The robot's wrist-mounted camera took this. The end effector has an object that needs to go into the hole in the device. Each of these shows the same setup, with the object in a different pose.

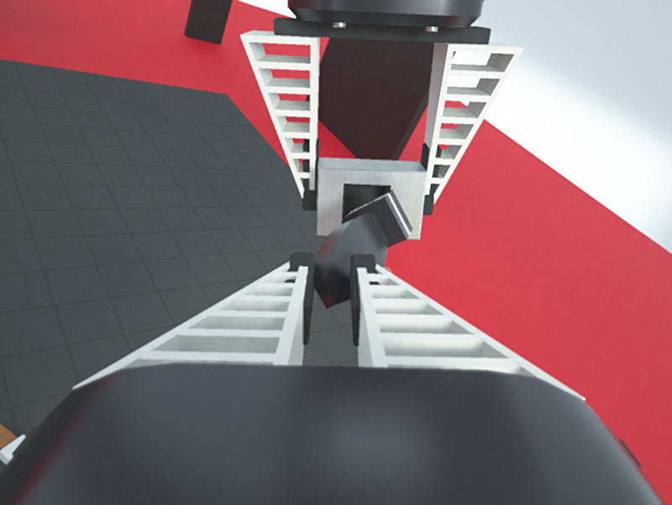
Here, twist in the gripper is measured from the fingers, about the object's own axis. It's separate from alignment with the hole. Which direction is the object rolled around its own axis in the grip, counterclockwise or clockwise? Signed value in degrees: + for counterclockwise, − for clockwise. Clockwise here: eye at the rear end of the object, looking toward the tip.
32
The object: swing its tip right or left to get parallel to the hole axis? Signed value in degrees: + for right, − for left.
-17
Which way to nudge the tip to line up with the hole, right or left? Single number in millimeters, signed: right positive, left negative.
-7
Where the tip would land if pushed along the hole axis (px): [380, 207]

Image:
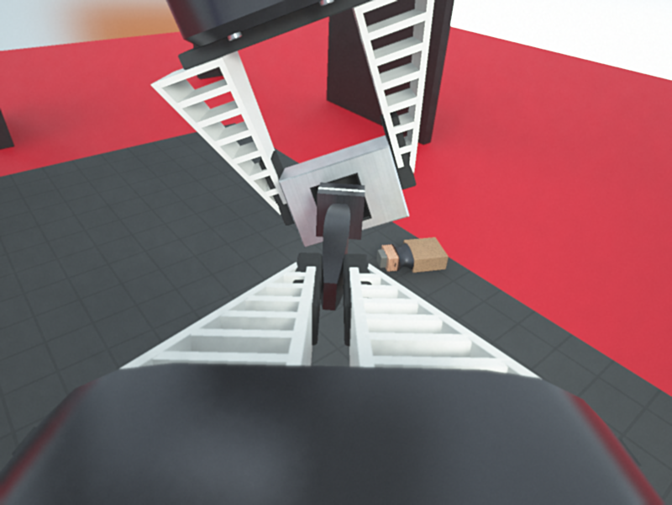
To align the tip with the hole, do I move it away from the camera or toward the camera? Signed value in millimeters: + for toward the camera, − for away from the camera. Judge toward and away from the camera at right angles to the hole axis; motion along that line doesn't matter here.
0
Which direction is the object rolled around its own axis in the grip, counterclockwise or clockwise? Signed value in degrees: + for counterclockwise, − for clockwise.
-2
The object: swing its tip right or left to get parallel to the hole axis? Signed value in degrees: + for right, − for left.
-1
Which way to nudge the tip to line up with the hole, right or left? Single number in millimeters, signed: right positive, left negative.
0
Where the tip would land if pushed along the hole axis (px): [341, 203]

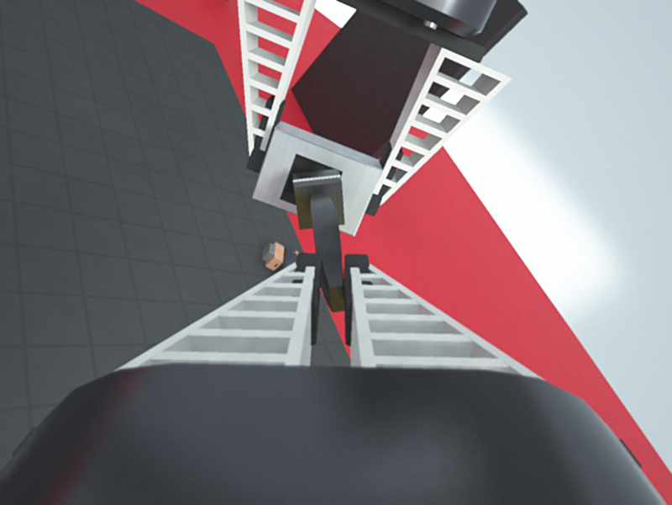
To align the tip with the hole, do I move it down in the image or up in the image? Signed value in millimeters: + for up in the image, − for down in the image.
1
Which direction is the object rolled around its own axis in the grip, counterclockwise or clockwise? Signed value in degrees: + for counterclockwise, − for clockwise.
5
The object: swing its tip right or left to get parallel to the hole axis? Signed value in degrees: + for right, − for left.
6
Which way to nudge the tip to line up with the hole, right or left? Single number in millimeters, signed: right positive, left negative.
-3
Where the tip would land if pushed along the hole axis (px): [317, 188]

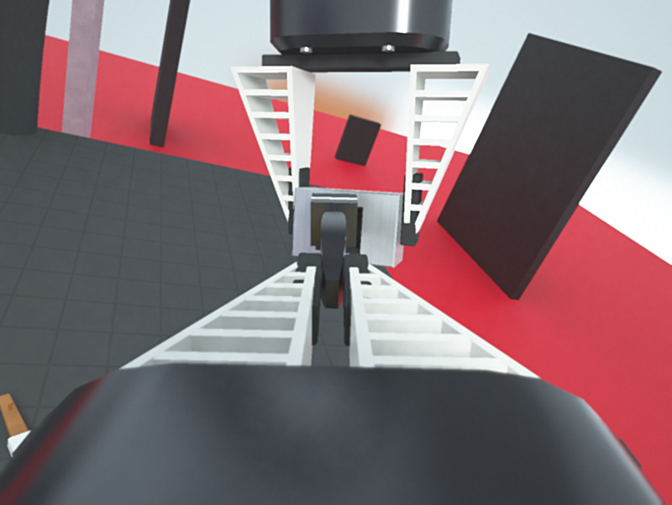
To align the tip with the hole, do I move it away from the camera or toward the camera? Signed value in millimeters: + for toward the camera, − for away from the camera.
-2
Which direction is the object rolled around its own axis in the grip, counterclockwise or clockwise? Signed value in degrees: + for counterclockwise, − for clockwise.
0
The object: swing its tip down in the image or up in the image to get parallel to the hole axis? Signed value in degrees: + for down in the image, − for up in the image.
18
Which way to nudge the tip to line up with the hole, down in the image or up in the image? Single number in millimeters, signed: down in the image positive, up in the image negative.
7
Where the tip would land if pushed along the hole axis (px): [339, 212]

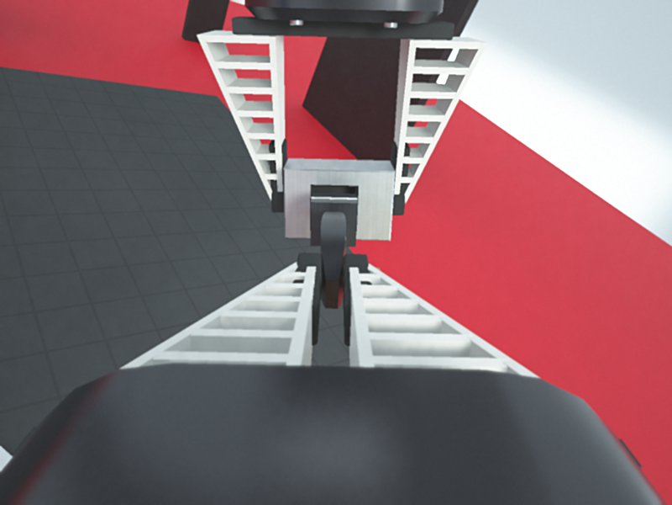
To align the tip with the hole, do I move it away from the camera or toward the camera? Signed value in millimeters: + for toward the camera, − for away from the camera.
0
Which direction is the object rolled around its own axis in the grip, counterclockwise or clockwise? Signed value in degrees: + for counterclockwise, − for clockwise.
0
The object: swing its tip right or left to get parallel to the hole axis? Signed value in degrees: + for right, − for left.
0
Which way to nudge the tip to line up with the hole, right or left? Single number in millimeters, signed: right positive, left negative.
0
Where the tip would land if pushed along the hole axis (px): [334, 208]

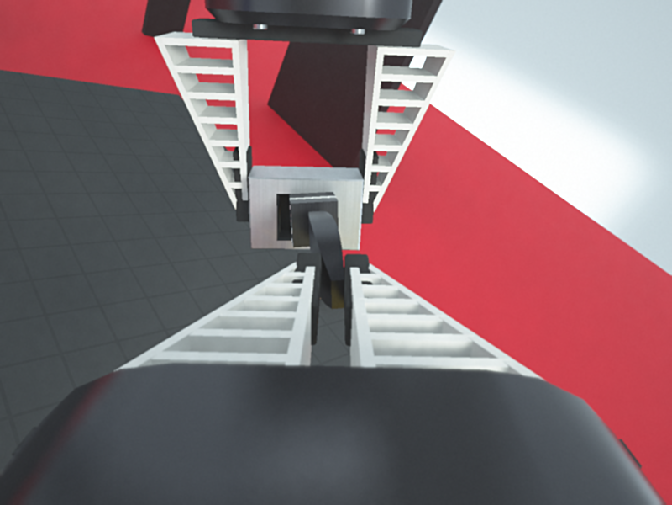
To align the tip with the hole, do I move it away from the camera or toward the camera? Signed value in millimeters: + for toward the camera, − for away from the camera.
-2
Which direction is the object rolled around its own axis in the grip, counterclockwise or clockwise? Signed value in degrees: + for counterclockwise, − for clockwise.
2
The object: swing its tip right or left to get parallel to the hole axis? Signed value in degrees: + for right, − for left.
5
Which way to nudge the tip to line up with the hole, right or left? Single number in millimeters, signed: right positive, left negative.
-4
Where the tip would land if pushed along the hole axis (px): [311, 212]

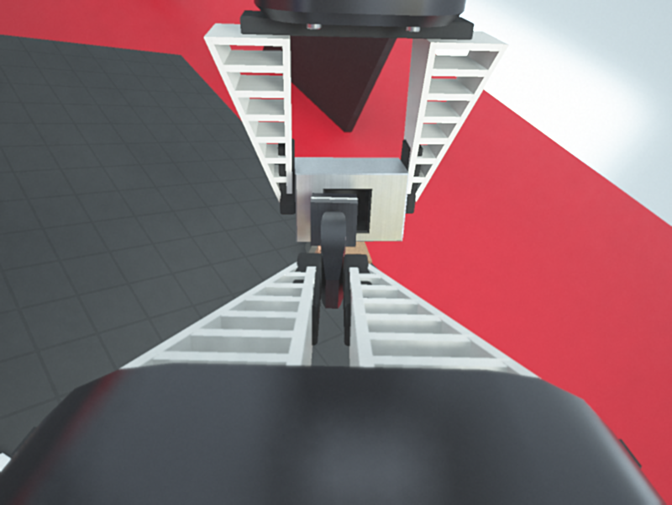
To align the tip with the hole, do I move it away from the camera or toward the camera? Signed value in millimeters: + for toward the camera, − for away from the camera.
-2
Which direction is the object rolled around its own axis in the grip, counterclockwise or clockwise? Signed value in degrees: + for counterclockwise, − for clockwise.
0
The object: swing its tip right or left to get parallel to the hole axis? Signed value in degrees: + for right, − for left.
-3
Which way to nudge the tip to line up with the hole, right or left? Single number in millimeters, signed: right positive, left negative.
6
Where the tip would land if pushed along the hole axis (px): [333, 210]

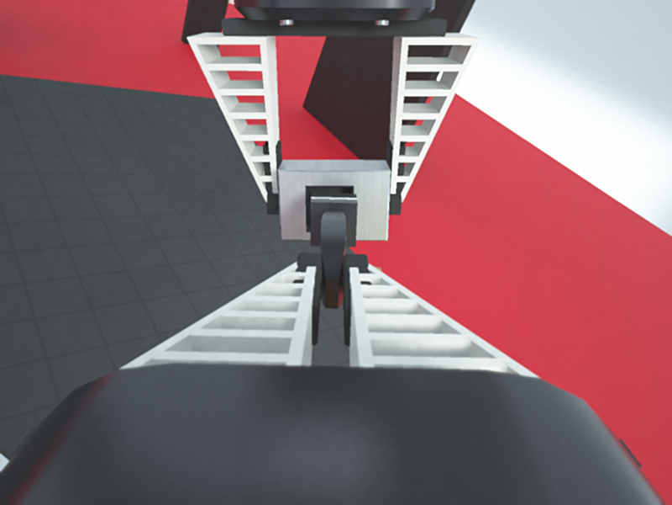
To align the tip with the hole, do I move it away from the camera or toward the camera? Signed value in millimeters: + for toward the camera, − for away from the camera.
0
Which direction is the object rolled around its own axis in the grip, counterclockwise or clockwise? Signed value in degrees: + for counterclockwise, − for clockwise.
0
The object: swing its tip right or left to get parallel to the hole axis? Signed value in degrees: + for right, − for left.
0
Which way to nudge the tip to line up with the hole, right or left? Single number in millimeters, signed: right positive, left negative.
-2
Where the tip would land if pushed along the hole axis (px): [333, 209]
